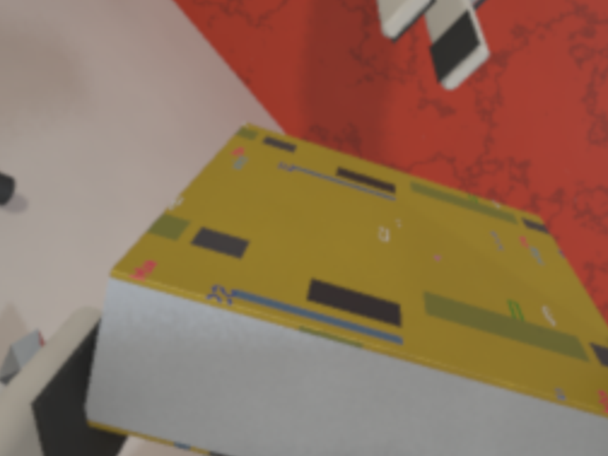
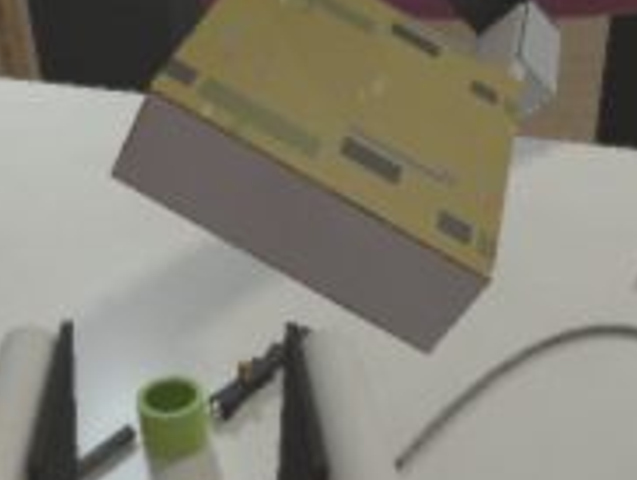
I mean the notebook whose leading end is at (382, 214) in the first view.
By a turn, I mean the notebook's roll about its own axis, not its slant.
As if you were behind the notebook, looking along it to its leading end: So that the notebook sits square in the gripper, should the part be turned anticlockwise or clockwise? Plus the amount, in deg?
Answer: anticlockwise, 17.4 deg

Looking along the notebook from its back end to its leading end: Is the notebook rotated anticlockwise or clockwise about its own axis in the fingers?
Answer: clockwise

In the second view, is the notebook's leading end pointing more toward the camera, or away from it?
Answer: toward

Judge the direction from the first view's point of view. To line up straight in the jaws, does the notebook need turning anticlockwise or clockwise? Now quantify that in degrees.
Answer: anticlockwise, 17.4 deg
